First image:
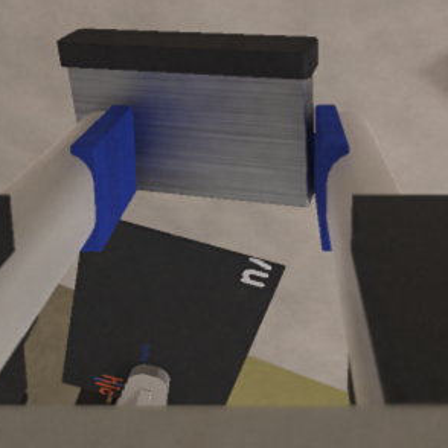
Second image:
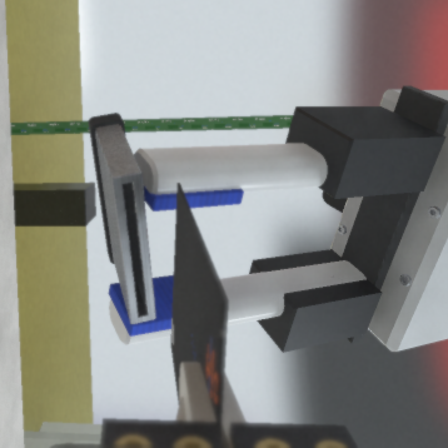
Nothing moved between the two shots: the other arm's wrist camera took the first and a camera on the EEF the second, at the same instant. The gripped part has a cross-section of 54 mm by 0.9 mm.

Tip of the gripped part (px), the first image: (186, 238)
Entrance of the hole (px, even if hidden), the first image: (199, 187)
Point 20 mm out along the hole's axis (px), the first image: (205, 249)
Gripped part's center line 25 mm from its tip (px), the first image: (170, 295)
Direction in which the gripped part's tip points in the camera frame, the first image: [0.26, -0.78, -0.57]
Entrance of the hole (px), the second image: (136, 255)
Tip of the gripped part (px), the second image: (175, 265)
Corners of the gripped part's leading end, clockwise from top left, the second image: (176, 186), (179, 186), (173, 340), (170, 340)
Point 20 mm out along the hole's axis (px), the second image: (150, 297)
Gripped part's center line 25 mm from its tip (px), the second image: (182, 298)
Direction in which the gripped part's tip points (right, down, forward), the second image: [0.00, -0.14, 0.99]
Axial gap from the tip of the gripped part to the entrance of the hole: 8.9 mm
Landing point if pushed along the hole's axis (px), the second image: (167, 248)
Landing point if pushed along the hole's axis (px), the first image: (183, 209)
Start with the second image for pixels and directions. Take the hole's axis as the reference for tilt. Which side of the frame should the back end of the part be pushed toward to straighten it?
Right
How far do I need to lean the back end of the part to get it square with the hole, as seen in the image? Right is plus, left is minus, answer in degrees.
5.1°
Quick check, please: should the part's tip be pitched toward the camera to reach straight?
Yes
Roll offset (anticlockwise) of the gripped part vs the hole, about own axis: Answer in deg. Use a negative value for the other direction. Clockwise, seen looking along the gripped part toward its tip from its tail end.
-9.0
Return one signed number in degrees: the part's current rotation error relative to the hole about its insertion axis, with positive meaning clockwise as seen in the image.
9.0
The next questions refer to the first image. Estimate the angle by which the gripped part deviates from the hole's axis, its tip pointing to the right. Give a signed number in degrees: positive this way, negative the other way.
+14.6
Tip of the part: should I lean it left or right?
Left.
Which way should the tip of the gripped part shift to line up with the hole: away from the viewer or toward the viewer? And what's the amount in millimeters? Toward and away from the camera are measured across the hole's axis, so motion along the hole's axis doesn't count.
9.9 mm away
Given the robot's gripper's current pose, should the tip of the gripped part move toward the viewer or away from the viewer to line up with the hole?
Away
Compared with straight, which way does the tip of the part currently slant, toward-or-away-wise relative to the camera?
Toward the camera
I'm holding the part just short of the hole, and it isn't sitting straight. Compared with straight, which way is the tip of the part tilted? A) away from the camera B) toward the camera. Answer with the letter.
B
